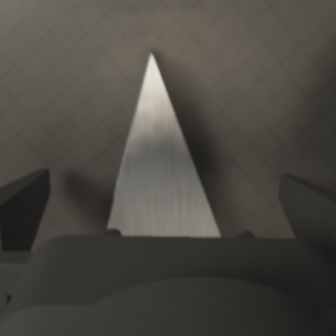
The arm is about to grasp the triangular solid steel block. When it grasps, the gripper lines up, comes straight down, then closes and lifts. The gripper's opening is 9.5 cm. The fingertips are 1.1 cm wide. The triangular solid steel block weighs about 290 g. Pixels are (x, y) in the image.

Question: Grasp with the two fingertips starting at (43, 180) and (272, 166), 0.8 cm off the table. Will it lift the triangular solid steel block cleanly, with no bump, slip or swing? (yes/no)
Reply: yes
